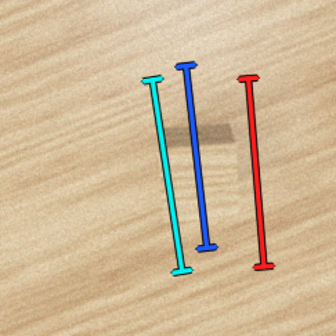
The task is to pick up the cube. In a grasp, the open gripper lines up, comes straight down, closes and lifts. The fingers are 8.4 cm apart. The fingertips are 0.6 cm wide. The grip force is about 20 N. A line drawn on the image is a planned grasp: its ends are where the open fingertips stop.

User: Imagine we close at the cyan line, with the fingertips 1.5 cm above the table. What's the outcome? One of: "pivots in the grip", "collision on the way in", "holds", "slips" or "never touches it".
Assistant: holds
